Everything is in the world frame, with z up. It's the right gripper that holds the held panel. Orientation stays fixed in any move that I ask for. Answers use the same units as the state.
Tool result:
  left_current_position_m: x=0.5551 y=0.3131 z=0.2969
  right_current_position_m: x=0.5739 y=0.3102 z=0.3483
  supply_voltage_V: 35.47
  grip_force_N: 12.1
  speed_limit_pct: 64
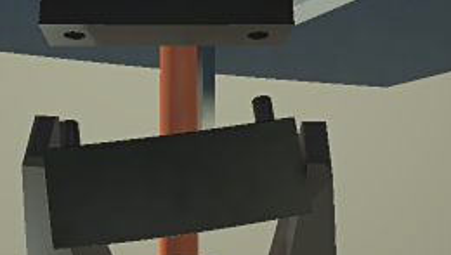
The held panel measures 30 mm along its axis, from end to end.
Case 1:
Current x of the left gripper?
0.5551
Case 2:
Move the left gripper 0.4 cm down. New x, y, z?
x=0.5551 y=0.3131 z=0.2929
